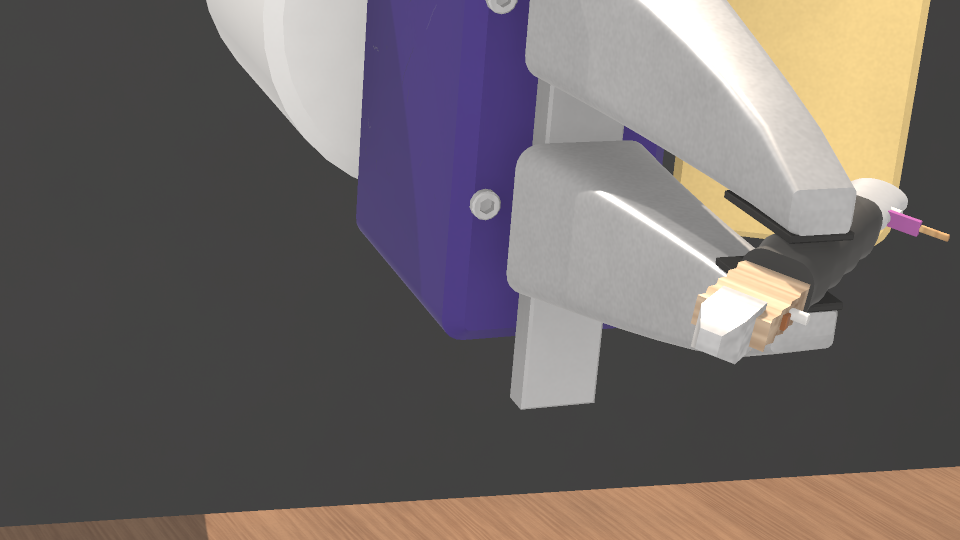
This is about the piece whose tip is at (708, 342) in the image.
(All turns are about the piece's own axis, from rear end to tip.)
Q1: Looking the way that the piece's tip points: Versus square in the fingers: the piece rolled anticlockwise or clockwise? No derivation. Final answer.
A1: Anticlockwise
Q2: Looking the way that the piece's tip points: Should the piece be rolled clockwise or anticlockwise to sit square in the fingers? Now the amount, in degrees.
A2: 7° clockwise
